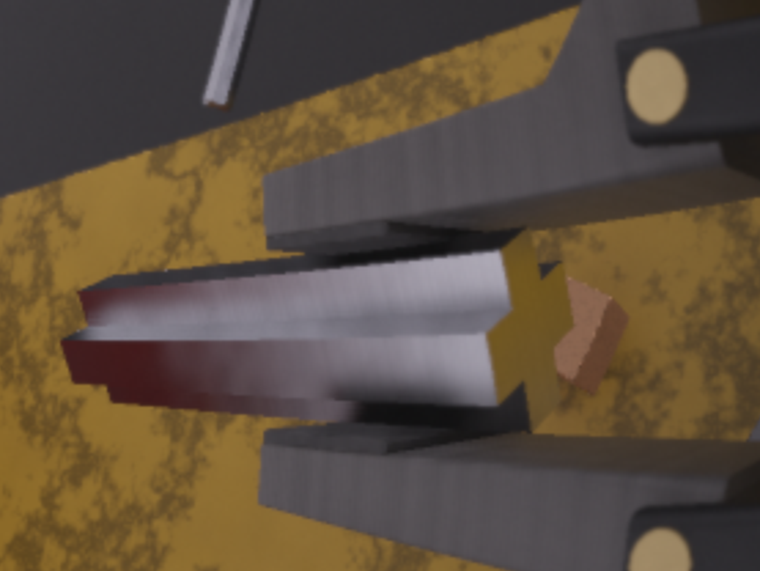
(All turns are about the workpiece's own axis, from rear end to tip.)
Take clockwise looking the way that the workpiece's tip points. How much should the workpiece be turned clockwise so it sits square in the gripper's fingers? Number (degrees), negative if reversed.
22
